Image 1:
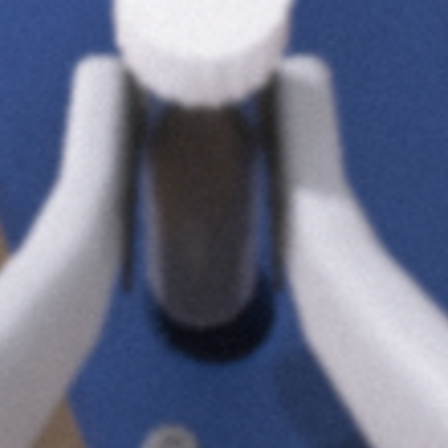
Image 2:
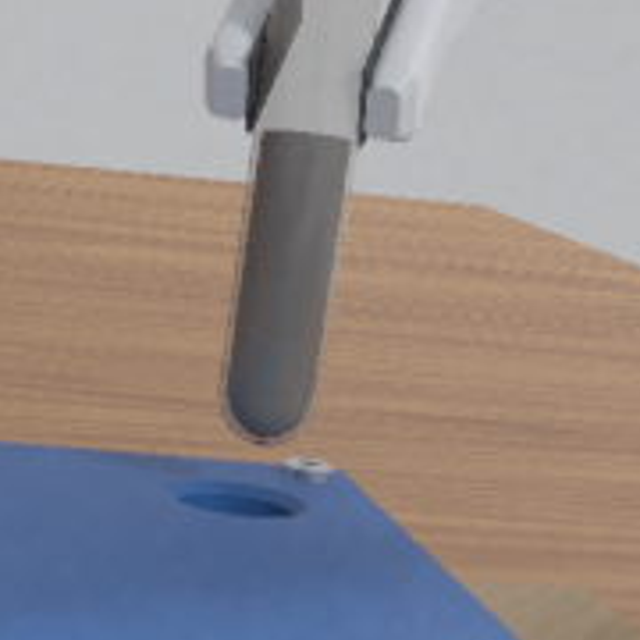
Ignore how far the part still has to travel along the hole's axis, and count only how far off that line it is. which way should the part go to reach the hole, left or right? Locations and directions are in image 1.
right

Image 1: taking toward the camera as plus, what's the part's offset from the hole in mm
+1.4 mm
